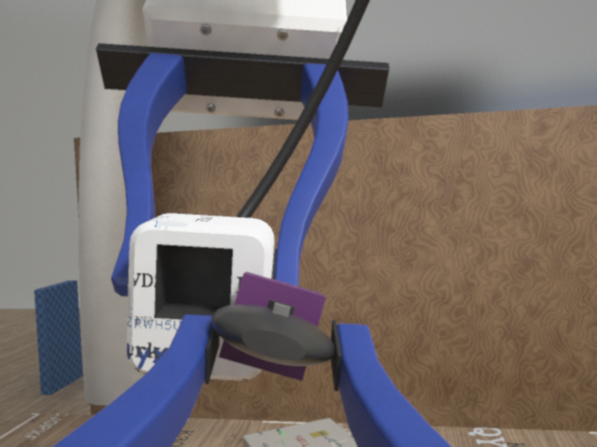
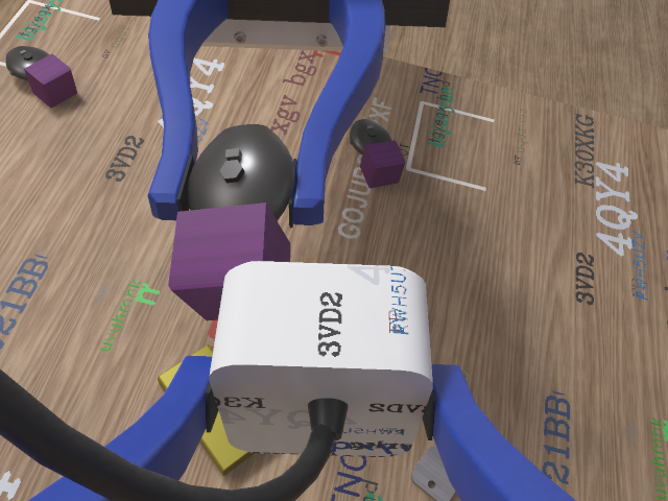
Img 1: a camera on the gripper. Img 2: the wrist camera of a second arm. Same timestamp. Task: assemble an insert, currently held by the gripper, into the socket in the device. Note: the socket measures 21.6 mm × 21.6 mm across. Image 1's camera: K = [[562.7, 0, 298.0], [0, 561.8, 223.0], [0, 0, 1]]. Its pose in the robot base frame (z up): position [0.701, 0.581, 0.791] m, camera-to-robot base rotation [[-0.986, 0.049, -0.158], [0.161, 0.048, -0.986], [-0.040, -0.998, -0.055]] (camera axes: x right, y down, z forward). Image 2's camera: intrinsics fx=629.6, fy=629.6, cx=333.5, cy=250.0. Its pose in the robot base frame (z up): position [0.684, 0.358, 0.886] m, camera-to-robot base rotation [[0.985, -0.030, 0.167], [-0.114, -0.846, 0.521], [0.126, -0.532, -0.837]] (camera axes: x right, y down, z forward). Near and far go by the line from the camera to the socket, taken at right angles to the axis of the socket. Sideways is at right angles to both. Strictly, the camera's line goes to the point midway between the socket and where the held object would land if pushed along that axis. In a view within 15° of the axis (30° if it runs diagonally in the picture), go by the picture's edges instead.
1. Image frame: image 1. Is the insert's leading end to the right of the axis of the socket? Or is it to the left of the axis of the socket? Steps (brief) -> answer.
Tip at (272, 318), socket at (193, 283)
Gap along the axis ≈ 3.8 mm
Pushed straight in, it lands at (272, 314)
Its miss has a component of 85.2 px to the right
Scale that way ≈ 3.51 px/mm
Offset = 85.2 / 3.51 = 24.3 mm
Answer: right

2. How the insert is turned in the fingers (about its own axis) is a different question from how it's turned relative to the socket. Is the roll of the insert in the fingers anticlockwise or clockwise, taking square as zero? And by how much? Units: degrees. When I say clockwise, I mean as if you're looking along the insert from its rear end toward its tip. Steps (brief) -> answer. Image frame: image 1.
Across its tip, its midline runs from (237, 308) to (306, 328)
Square in the fingers, that would run from (236, 316) to (308, 320)
So it's rolled about 13° clockwise
Answer: 13° clockwise

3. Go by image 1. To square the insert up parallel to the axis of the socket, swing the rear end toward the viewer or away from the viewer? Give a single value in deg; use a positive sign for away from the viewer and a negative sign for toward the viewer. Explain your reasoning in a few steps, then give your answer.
If it were straight, the insert would be seen about 17° from end-on
It's seen about 6° from end-on
Its rear end leans 17 - 6 = 11° toward the viewer, so its tip points away from the viewer
Answer: 11

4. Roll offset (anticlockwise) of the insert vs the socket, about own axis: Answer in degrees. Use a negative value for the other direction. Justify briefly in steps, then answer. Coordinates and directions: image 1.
Across its tip, its midline runs from (237, 308) to (306, 328)
Matched to the socket, that would run from (236, 316) to (308, 320)
So it's rolled about 13° clockwise
Answer: -13
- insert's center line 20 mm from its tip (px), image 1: (272, 327)
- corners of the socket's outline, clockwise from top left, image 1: (156, 243), (233, 248), (229, 322), (154, 318)
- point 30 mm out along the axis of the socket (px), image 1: (171, 313)
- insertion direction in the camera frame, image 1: [-0.01, -0.12, 0.99]
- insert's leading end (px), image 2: (231, 303)
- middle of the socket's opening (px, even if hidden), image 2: (331, 303)
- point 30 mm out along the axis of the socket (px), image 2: (334, 198)
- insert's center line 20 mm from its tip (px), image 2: (237, 226)
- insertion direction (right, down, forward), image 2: [-0.03, 0.80, -0.59]
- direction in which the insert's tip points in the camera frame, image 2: [0.00, 0.90, -0.43]
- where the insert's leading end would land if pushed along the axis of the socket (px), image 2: (228, 317)

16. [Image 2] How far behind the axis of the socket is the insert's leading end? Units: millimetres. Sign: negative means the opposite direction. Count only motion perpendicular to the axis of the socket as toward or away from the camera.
9.8
